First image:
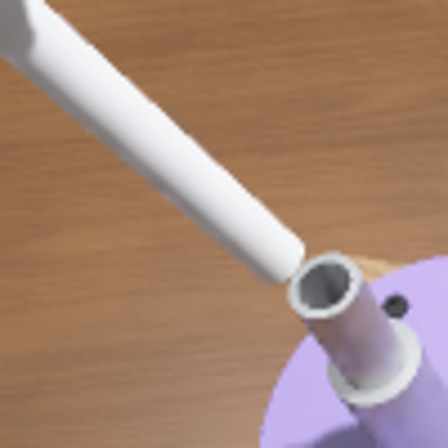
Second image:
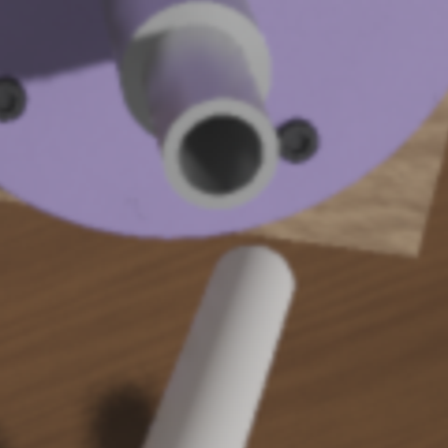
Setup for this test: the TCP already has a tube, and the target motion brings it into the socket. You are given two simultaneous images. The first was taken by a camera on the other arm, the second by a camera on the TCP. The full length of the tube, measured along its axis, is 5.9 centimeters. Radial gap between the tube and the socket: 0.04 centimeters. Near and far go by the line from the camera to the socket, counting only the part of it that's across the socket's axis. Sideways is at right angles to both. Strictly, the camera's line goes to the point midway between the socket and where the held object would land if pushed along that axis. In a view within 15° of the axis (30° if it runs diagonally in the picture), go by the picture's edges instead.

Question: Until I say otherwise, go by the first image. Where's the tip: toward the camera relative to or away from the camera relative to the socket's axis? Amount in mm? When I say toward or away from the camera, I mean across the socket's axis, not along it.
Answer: 4.7 mm toward
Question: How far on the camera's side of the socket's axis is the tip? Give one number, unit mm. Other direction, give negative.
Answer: 4.7
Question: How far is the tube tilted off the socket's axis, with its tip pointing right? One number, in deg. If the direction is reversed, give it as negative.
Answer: 10
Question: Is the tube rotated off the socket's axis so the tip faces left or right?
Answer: right
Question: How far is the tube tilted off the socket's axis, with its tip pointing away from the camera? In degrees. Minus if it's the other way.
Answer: -11
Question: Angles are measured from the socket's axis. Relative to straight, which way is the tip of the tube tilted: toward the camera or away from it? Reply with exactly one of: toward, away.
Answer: toward
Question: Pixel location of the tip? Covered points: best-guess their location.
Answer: [281, 261]
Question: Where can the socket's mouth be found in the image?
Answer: [324, 285]
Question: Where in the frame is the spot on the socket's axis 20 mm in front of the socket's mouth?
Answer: [263, 193]
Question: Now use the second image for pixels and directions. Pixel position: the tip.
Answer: [252, 283]
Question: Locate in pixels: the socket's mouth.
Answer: [220, 155]
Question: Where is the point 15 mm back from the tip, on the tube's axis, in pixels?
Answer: [224, 362]
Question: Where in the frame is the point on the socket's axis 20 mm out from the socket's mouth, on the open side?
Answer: [251, 251]
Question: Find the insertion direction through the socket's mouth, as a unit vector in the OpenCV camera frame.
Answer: [-0.04, -0.48, 0.88]
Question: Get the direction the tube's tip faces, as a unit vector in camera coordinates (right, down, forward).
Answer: [0.21, -0.45, 0.87]
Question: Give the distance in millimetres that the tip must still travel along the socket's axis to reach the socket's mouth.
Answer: 14.0 mm
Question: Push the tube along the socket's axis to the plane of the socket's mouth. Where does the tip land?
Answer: [231, 215]
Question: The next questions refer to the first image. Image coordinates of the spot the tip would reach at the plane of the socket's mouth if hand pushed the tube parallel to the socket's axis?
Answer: [323, 322]
